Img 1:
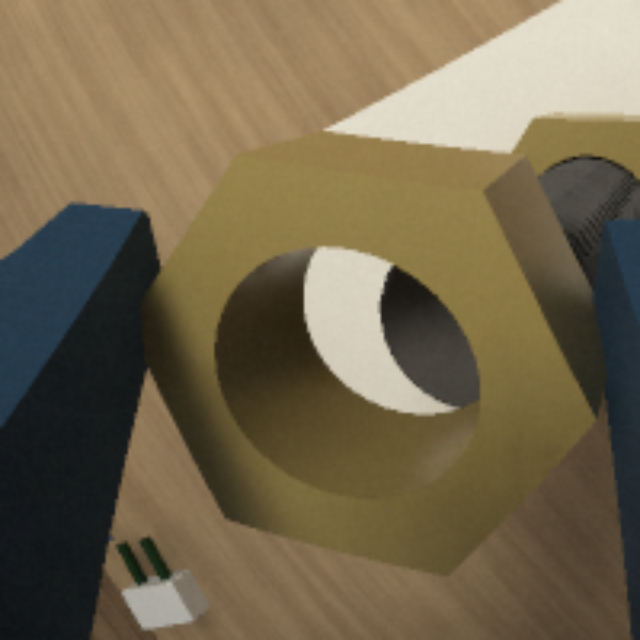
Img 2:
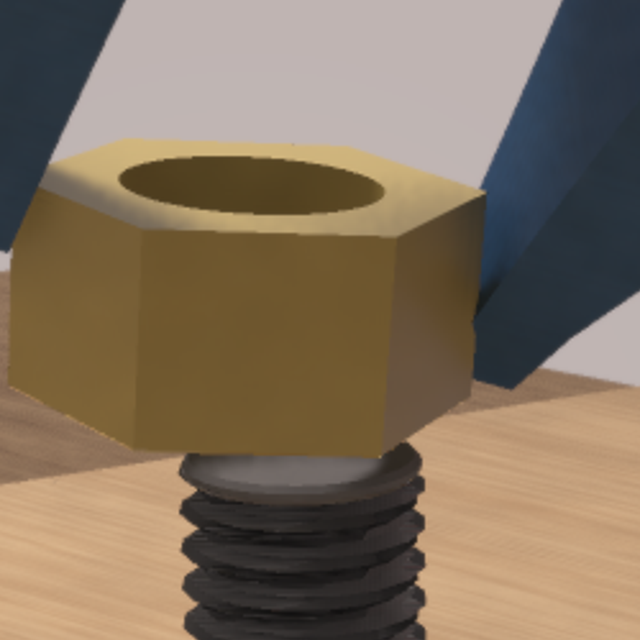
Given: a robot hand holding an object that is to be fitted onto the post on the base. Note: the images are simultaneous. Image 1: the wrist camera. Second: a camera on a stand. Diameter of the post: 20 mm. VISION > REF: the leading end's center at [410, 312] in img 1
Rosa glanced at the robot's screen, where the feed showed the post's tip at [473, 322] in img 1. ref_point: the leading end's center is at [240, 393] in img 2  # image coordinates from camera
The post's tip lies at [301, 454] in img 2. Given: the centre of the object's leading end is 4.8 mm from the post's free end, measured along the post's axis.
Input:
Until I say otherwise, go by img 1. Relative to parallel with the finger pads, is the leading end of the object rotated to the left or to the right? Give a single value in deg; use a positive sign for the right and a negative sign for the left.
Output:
15
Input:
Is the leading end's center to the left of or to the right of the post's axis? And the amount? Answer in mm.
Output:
4.5 mm left
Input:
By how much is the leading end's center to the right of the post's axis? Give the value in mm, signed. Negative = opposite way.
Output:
-4.5
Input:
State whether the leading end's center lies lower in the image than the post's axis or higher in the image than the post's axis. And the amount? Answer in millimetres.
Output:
1.8 mm higher
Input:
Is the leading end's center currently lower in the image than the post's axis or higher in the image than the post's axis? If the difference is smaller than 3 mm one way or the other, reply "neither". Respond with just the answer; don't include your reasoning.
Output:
neither
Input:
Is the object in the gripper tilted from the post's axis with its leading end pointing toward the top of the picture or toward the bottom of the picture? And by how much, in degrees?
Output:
3° up
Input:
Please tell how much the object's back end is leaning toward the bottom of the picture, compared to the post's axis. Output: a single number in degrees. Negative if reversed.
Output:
3
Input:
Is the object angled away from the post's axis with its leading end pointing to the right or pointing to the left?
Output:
Left
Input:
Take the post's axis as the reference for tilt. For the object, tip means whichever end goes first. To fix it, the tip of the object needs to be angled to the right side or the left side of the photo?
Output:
It needs to be angled to the right side.
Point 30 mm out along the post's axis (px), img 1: [332, 437]
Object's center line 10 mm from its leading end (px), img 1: [372, 348]
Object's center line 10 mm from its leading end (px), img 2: [247, 271]
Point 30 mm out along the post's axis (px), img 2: [293, 77]
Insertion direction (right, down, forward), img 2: [0.02, 0.96, 0.29]
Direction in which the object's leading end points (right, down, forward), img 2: [-0.05, 0.94, 0.33]
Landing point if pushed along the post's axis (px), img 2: [242, 451]
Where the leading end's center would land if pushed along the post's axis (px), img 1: [428, 300]
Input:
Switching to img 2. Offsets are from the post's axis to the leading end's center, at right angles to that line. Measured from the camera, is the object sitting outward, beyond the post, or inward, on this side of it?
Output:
Outward
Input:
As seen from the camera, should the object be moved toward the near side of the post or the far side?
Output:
near
